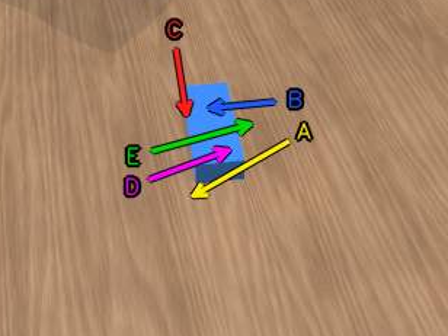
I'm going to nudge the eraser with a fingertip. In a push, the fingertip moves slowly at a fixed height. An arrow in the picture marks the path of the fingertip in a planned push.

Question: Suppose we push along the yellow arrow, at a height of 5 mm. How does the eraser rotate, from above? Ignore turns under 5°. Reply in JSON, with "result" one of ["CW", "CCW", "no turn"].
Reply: {"result": "CW"}
